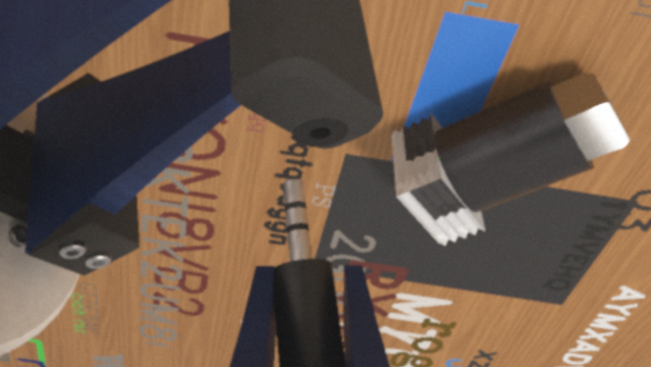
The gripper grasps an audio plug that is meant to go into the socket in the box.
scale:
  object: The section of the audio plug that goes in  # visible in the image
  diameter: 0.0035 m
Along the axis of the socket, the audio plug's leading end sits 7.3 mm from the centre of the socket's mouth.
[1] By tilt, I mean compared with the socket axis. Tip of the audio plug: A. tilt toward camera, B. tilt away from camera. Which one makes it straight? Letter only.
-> B
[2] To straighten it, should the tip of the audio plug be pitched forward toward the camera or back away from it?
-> The tip should be pitched back away from the camera.
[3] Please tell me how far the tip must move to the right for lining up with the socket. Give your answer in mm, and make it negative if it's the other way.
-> 5.5
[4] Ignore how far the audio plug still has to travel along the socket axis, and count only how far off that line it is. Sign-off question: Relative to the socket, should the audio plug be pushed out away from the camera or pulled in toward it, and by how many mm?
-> In toward the camera, 1.7 mm
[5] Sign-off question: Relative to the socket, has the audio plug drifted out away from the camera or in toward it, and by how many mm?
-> Out away from the camera, 1.7 mm
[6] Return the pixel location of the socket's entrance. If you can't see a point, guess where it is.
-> [320, 133]
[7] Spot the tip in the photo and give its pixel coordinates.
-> [292, 180]
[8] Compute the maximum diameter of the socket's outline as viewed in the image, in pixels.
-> 23
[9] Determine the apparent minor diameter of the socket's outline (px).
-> 11
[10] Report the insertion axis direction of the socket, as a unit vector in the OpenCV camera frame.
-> [-0.10, -0.78, 0.61]
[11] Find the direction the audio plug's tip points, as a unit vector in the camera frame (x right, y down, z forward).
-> [-0.11, -0.81, 0.57]
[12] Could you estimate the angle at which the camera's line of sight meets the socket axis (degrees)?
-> 61.1
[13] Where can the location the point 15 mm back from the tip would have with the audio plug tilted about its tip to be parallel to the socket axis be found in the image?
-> [301, 273]
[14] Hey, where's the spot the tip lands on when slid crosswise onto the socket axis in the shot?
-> [325, 172]
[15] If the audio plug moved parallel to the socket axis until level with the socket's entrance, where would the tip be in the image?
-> [288, 141]
